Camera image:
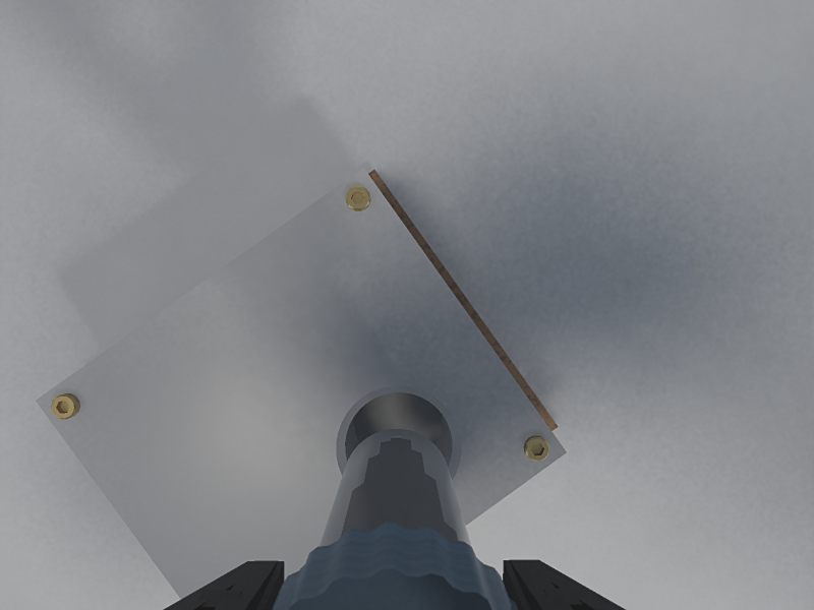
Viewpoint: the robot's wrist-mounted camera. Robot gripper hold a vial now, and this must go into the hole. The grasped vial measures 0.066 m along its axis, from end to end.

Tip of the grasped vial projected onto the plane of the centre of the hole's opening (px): [396, 463]
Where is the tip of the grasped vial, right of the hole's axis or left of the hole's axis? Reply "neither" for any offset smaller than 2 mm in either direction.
neither
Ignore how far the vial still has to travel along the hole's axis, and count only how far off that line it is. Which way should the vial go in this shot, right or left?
It should go right.
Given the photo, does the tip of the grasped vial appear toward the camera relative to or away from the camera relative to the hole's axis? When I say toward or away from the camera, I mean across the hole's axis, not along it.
Away
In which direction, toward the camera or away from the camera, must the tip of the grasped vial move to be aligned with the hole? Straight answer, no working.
Toward
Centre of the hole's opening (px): [398, 448]
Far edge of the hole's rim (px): [399, 502]
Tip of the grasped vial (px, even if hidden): [396, 480]
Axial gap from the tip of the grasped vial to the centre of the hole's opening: 12 mm
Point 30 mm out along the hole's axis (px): [399, 494]
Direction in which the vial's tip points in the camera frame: [-0.01, -0.01, 1.00]
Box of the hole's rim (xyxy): [344, 394, 453, 502]
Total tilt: 0°
